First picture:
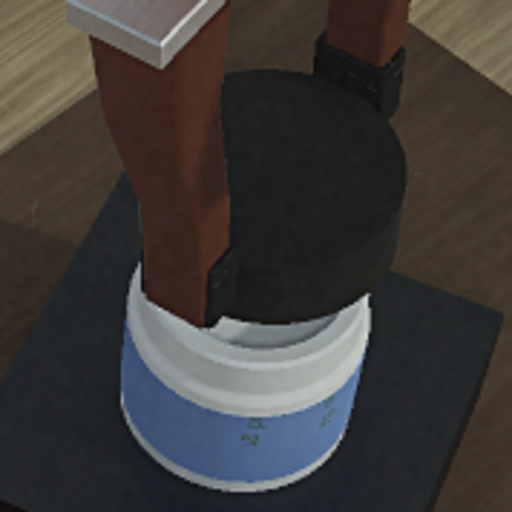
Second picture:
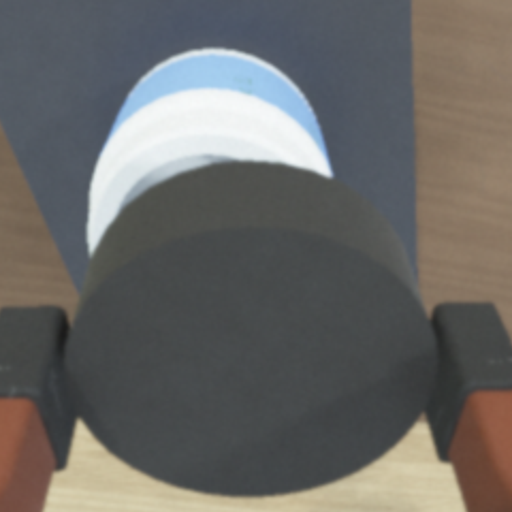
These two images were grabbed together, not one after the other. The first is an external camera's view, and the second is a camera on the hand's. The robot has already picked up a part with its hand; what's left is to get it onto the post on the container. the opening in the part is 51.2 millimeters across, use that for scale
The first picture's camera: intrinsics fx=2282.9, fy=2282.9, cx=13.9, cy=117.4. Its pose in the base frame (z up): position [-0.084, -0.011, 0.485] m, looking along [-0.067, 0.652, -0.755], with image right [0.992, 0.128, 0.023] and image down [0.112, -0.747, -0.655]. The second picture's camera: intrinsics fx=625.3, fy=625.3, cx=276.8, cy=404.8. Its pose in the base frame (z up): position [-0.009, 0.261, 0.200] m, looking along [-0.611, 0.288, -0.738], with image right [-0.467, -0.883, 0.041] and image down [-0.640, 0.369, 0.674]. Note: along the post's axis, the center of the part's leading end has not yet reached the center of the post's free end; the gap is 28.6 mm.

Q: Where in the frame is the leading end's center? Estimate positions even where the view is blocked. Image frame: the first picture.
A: (268, 222)
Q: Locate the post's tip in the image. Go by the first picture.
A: (255, 271)
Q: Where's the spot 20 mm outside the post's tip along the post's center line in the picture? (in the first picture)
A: (264, 215)
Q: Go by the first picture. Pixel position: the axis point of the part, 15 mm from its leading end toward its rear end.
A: (271, 174)
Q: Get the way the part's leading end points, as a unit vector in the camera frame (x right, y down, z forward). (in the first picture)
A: [0.03, 0.68, 0.73]
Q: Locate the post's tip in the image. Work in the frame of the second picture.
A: (213, 255)
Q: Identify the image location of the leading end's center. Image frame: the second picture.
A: (251, 315)
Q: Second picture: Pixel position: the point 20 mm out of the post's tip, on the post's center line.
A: (210, 310)
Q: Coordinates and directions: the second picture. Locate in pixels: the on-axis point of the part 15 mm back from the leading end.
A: (253, 377)
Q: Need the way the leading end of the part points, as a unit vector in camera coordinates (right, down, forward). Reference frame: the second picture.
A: [-0.05, -0.72, 0.69]
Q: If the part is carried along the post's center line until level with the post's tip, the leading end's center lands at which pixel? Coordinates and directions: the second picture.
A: (249, 235)
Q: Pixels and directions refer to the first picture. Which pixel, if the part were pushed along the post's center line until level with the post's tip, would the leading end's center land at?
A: (254, 303)
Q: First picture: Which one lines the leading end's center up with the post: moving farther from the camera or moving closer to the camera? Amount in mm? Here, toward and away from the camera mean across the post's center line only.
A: farther, 8.7 mm
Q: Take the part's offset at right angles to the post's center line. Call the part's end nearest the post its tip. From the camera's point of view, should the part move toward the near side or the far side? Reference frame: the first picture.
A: Toward the far side.
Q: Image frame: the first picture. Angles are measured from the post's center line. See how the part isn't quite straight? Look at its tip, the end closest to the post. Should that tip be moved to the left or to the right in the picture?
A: Left
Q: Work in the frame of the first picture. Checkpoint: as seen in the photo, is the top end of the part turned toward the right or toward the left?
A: left
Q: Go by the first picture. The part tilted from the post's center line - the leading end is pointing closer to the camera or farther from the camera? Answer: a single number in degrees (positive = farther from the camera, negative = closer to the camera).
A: -1.1
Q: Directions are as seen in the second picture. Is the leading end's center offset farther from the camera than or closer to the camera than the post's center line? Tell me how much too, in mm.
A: closer, 4.9 mm
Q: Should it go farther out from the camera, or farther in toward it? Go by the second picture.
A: Farther out from the camera, 4.9 mm.
